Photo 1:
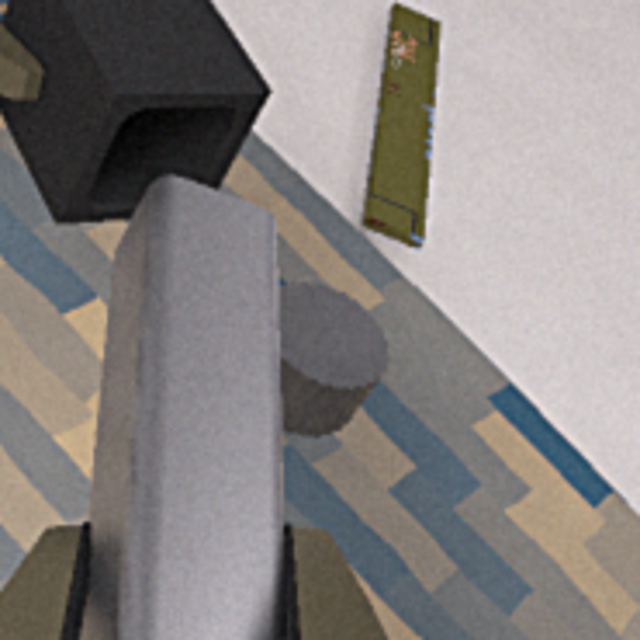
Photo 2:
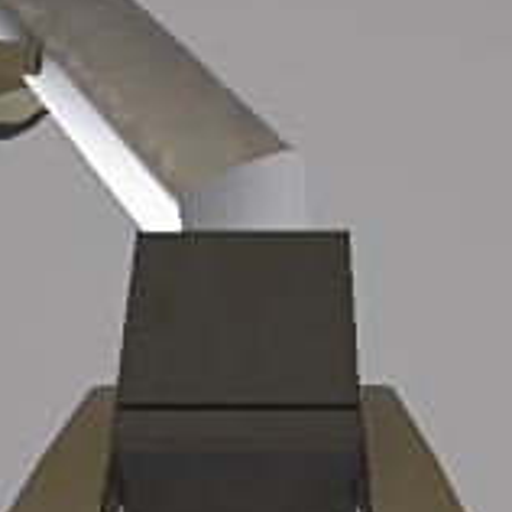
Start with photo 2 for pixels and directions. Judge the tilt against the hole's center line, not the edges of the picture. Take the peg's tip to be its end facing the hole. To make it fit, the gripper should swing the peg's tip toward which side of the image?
Left
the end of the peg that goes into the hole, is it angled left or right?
right
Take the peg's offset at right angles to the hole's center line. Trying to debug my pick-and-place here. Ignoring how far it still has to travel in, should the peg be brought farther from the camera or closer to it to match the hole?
Farther
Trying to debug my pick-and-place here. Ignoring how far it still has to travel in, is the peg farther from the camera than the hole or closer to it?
Closer
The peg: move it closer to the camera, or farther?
Farther
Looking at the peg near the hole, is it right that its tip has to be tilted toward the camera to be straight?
No
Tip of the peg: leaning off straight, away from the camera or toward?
Toward
